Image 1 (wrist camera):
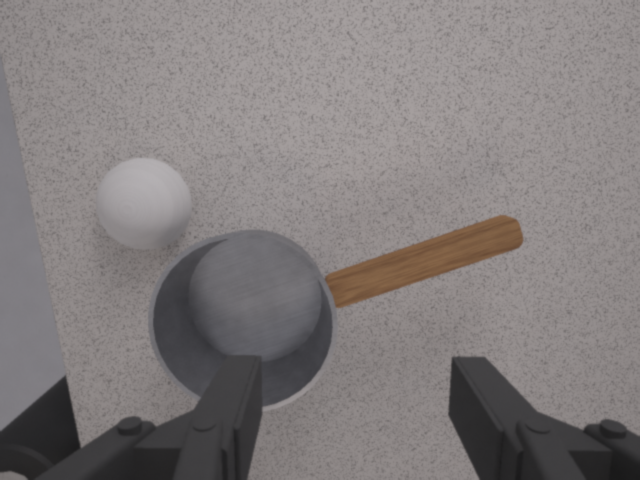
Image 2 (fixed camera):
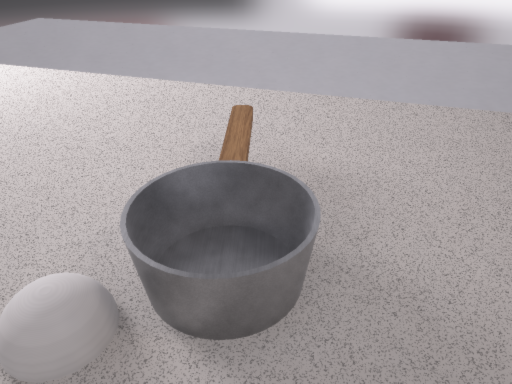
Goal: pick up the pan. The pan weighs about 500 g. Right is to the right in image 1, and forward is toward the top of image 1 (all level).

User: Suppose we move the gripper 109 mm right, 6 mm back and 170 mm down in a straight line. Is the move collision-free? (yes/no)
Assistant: yes
